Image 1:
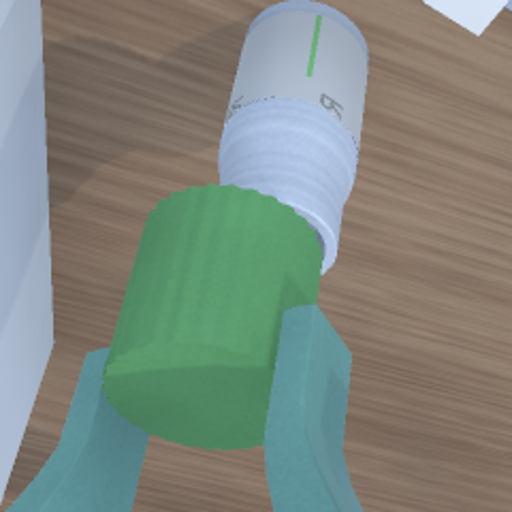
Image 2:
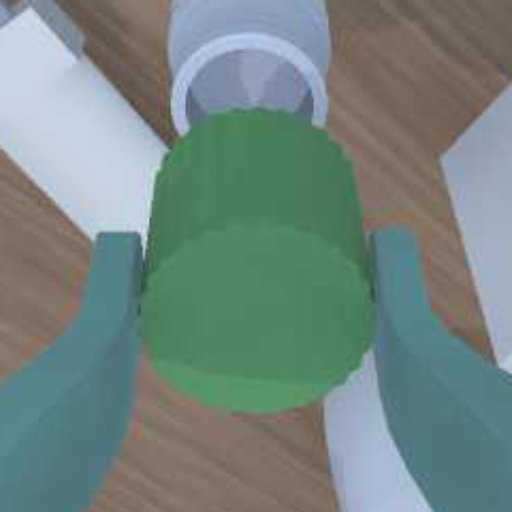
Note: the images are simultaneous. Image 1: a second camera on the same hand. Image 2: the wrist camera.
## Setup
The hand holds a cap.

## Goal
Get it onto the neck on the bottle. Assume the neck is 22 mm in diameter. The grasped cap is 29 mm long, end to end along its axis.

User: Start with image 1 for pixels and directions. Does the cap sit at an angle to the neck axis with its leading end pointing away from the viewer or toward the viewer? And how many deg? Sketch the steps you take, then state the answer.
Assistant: If it were straight, the cap would be seen about 49° from end-on
It's seen about 49° from end-on
Its back end leans 49 - 49 = 0°
Final answer: 0°
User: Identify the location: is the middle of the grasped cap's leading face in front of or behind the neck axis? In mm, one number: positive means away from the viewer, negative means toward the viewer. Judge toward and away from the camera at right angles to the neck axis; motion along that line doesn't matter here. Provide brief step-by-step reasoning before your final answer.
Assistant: Image 1: leading end at [234, 248], neck at [273, 245]
Image 2: leading end at [255, 198], neck at [249, 108]
Let g be the gap along the axis, d the offset away from image 1's camera, and s the offset to the right in image 1
s ≈ -6.2 mm
In image 1 it looks 1.6 mm out along the axis: 0.75 g + 0.66 d + 0.02 s = 1.6
In image 2 it looks 12.4 mm out along the axis: 0.45 g - 0.73 d - 0.51 s = 12.4
Solving: g = 8.7 mm, d = -7.3 mm
Final answer: -7.3
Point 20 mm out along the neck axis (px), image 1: [256, 338]
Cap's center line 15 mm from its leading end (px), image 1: [218, 323]
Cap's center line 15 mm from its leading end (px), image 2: [256, 258]
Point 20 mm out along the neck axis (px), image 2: [249, 180]
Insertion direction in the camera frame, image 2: [-0.03, -0.57, 0.82]
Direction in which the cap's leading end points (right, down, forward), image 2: [-0.03, -0.56, 0.83]
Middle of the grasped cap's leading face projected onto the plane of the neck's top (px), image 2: [255, 166]
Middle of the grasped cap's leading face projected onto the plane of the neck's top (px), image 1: [242, 209]
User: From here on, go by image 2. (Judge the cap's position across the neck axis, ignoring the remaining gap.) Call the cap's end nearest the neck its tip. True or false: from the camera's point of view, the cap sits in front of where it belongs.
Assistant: False
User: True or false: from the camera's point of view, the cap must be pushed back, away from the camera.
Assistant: False
